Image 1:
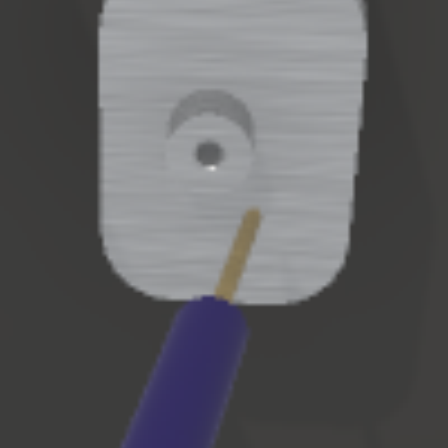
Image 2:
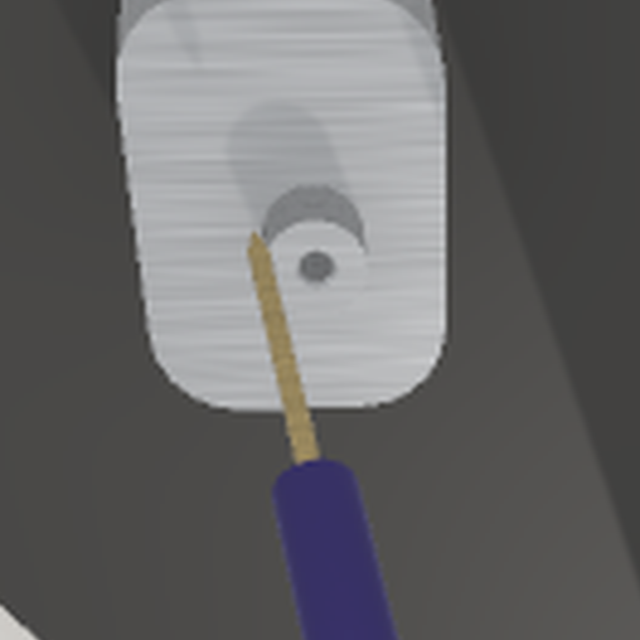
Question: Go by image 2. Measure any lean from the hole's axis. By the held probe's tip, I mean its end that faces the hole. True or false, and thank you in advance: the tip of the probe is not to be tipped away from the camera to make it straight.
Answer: False
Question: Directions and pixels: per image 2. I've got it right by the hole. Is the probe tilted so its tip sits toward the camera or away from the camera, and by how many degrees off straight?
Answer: Tip toward the camera, 7.4°
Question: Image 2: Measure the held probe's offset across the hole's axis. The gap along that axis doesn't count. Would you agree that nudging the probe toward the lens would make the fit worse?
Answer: Yes
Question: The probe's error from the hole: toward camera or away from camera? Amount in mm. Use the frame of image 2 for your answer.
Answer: Toward camera, 5.7 mm.
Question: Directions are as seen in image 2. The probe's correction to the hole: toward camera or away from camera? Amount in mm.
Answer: Away from camera, 5.7 mm.
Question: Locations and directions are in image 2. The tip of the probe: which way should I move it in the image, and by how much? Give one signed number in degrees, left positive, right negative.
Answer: -7.1°
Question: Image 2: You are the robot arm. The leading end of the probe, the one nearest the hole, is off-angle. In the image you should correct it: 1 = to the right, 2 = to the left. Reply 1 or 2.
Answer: 1
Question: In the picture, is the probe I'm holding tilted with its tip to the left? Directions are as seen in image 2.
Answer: Yes
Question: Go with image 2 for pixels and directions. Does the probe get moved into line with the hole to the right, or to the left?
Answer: right
